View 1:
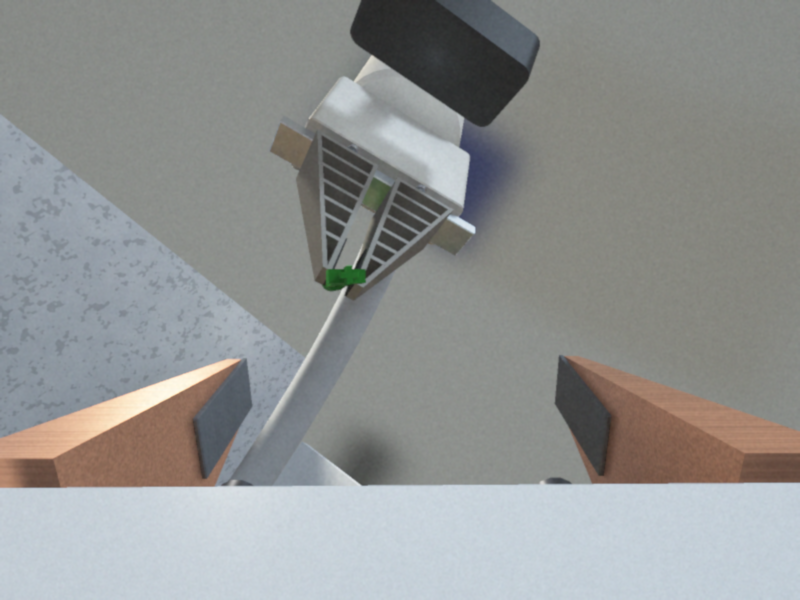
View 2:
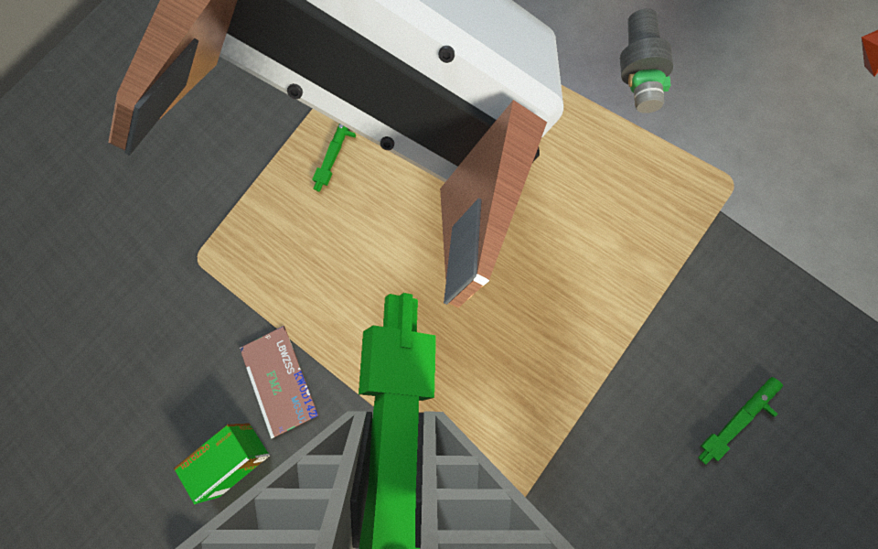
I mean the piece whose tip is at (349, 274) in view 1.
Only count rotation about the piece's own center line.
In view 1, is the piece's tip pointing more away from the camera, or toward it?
toward
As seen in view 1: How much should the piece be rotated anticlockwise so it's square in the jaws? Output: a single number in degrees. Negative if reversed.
-27.7
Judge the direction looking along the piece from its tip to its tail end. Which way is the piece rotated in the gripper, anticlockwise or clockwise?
anticlockwise
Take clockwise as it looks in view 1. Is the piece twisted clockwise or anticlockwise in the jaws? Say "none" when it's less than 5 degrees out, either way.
anticlockwise
